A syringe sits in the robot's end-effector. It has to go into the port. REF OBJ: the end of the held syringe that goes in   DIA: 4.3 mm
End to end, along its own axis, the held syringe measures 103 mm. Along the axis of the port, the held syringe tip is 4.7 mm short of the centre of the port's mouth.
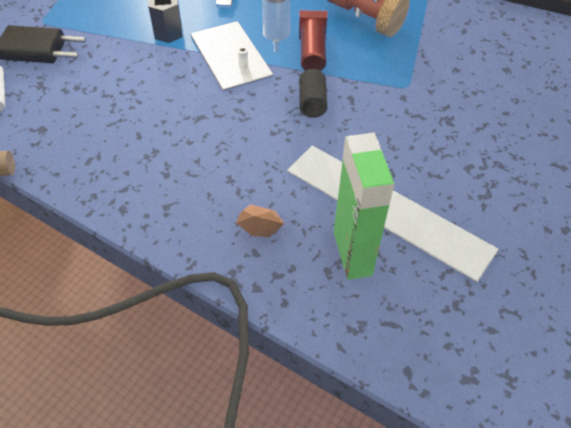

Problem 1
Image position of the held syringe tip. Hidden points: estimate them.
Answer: [276, 50]

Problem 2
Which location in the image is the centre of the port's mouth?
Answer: [242, 49]

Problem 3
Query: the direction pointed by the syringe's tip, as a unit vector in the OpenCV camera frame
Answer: [-0.01, 0.60, 0.80]

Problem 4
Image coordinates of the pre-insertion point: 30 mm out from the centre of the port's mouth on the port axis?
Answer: [240, 14]

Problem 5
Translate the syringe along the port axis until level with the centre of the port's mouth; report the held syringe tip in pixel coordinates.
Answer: [276, 55]

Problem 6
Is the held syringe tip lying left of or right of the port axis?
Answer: Right

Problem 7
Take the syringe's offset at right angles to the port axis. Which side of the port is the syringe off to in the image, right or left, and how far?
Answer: Right, 24.6 mm

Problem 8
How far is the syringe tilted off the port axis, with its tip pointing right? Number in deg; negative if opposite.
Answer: 0

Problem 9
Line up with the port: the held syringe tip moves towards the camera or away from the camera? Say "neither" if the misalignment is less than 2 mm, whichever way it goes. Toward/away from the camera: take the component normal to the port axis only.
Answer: Away
